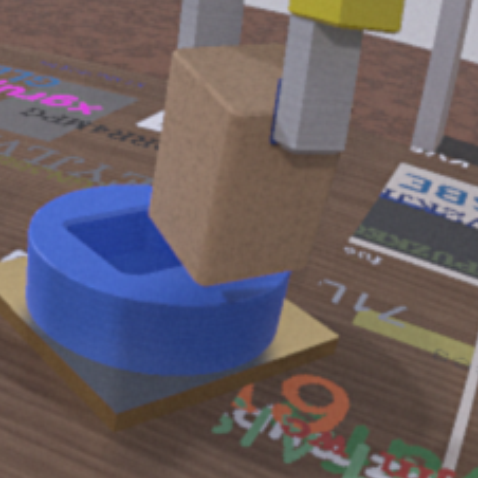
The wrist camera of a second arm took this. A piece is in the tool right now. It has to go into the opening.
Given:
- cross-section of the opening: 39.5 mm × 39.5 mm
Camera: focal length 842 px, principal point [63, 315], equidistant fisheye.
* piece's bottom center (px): [226, 239]
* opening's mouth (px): [144, 236]
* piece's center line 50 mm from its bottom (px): [259, 91]
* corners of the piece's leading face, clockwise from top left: [148, 213], [249, 198], [306, 267], [200, 287]
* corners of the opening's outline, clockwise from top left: [61, 222], [156, 204], [227, 252], [129, 275]
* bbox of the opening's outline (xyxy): [61, 204, 227, 275]
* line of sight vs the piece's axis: 54.4°
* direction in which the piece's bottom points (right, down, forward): [-0.06, 0.73, 0.68]
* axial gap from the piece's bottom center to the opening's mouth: 13.2 mm
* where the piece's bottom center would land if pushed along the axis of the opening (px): [219, 278]
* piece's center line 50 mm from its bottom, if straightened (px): [253, 78]
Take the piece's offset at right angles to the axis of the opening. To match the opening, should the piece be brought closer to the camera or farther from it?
Farther
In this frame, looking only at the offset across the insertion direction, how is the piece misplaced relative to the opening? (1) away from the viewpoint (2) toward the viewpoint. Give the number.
2
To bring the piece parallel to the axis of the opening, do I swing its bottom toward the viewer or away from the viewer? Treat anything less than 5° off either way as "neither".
toward
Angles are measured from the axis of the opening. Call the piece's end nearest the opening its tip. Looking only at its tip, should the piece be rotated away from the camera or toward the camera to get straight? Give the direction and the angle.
Toward the camera, 10.8°
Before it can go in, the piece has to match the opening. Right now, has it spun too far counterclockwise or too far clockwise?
clockwise
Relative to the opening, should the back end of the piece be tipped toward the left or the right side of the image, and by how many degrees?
Toward the left side, 1.9 degrees
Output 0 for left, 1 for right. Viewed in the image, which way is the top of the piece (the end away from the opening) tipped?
1
